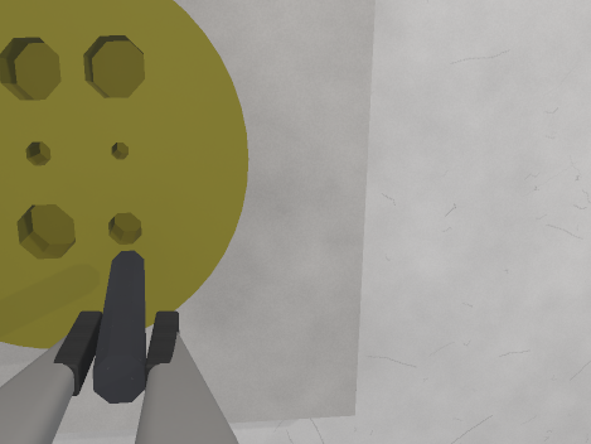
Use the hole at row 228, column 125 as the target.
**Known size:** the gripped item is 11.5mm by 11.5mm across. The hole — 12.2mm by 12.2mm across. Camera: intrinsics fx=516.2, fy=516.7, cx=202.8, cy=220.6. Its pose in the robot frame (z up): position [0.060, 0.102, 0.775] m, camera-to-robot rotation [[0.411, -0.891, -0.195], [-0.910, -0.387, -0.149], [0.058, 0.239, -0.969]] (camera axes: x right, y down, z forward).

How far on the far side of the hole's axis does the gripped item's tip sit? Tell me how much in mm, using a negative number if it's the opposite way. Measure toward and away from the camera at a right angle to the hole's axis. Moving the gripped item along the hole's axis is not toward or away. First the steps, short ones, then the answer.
Tip at (128, 266), hole at (125, 228)
Gap along the axis ≈ 11.1 mm
Pushed straight in, it lands at (130, 256)
Its miss has a component of 25.1 px farther from the camera
Scale that way ≈ 2.55 px/mm
Offset = 25.1 / 2.55 = 9.8 mm
Answer: 9.8
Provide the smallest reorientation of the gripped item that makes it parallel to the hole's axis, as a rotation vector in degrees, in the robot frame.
[-3, -1, 0]
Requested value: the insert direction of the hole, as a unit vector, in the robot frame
[0.00, 0.00, -1.00]
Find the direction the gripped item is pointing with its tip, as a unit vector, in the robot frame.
[-0.02, 0.05, -1.00]
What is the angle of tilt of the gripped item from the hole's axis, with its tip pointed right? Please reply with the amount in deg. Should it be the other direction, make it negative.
-3
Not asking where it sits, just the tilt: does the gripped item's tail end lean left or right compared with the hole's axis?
Right
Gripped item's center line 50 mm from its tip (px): (123, 326)
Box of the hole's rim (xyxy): [108, 212, 141, 244]
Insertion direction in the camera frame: [-0.06, -0.24, 0.97]
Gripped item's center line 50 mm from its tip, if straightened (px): (112, 327)
